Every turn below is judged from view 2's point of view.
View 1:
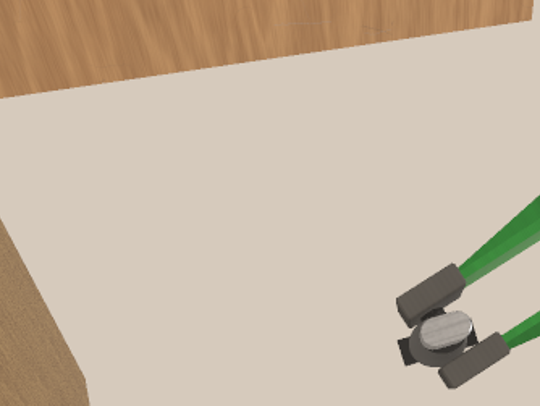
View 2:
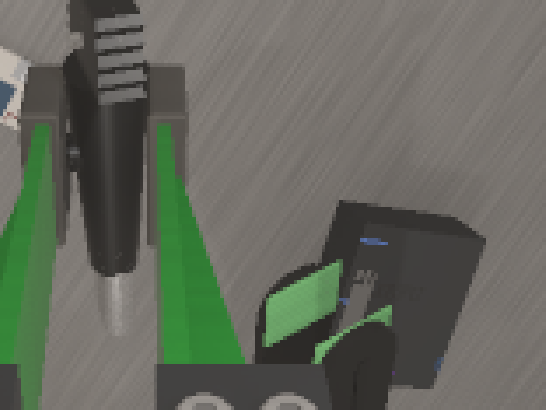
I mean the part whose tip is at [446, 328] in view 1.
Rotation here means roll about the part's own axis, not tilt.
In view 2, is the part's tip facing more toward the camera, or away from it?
Away

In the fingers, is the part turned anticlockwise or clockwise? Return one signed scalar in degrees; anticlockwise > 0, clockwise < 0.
16
